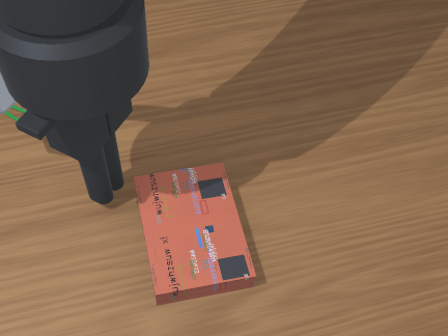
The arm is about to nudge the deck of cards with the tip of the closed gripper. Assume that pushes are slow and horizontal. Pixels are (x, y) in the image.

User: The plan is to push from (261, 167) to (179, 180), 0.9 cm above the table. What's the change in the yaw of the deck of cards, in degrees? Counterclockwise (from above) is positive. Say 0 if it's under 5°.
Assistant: 36

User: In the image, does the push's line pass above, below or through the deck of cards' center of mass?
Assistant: Above it

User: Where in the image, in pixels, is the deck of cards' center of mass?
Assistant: (191, 230)
